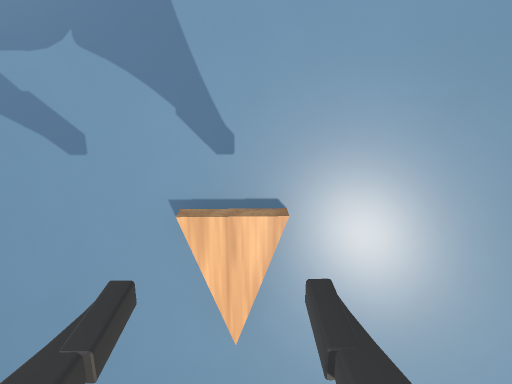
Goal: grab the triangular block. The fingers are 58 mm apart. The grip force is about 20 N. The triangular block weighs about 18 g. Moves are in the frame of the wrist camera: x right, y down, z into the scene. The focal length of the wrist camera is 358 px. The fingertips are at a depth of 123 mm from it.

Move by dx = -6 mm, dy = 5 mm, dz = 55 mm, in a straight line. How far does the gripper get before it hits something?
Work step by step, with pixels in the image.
Path of the gripper's tip: [221, 291] to [219, 271]
Height above the table: 79 mm to 27 mm
Nothing is in the way.
Answer: All the way
